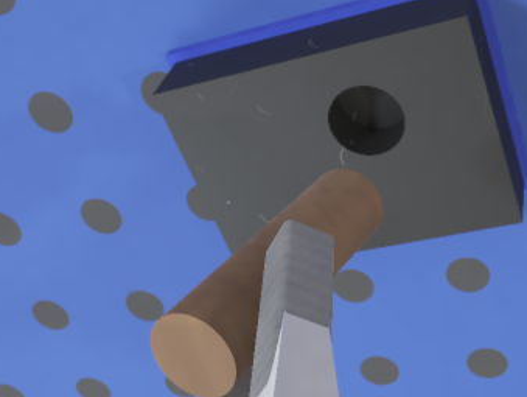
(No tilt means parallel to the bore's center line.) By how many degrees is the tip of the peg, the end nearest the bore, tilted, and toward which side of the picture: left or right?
16.3° to the right

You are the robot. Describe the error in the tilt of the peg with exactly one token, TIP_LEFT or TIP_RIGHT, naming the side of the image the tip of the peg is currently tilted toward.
TIP_RIGHT

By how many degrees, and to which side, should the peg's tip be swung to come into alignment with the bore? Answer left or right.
16.3 degrees, left

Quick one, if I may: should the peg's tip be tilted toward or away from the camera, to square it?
Toward

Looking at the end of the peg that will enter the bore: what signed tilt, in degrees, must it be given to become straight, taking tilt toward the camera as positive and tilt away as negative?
2.4°

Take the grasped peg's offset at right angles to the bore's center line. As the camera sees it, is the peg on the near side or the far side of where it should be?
the near side

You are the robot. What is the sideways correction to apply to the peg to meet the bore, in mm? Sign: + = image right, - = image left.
-1.3 mm
